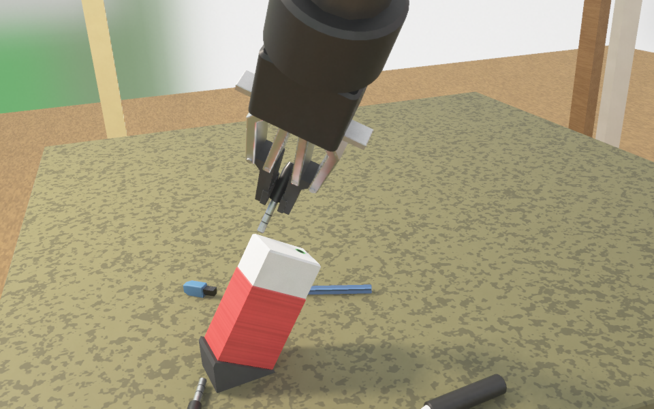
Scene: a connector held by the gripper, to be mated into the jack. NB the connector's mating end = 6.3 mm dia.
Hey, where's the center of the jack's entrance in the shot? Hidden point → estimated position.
[300, 251]

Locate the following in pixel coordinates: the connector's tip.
[260, 232]

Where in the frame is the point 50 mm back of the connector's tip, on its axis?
[285, 178]

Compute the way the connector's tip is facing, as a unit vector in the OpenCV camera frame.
[-0.43, 0.90, 0.09]

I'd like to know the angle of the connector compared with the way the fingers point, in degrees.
52°

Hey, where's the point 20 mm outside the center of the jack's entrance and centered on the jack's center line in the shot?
[310, 230]

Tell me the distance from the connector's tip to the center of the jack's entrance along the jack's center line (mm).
1 mm

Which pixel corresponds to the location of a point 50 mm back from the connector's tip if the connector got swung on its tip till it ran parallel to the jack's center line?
[284, 178]

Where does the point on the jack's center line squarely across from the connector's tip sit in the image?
[301, 250]

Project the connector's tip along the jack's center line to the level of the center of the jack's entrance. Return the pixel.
[259, 233]

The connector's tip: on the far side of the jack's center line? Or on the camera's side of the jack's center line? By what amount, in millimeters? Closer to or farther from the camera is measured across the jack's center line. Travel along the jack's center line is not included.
Can't tell exactly from this view: probably between 16 mm to the camera's side and 0 mm. A closer look or another angle would help.

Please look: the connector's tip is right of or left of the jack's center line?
Left

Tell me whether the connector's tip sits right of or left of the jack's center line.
Left
